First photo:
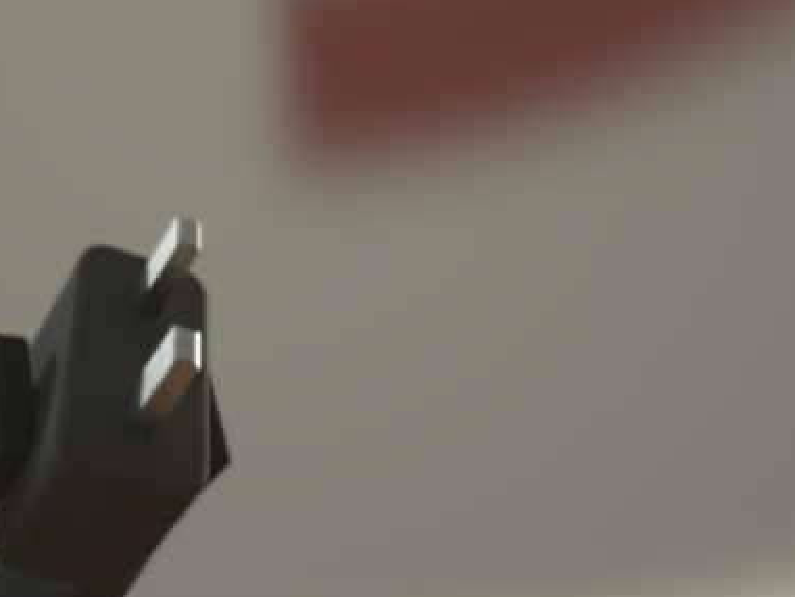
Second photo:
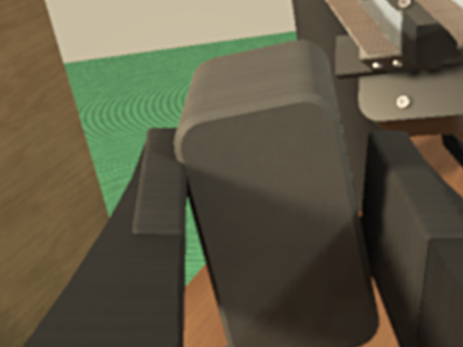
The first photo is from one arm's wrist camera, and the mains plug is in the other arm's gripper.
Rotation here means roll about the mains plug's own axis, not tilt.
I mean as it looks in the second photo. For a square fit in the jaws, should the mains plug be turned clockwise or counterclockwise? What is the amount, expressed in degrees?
Clockwise, 15°

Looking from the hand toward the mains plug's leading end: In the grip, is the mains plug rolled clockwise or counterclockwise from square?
Counterclockwise

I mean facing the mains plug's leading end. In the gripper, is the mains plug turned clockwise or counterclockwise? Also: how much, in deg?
Clockwise, 15°

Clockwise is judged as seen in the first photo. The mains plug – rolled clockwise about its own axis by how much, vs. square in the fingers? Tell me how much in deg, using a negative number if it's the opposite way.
15
